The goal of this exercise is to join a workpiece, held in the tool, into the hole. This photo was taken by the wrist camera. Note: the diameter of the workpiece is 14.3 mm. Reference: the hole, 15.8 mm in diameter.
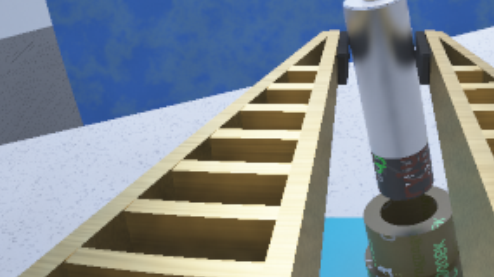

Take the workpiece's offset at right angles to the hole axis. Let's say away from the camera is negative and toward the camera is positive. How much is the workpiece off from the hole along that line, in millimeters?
+5.8 mm
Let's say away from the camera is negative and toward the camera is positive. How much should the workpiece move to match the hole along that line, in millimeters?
-5.8 mm
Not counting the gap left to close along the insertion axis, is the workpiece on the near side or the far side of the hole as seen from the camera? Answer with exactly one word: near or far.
near
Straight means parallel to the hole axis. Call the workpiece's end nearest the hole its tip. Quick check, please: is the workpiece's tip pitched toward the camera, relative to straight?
No
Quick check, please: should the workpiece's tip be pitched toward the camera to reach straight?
Yes
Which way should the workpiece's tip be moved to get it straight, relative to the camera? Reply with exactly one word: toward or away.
toward
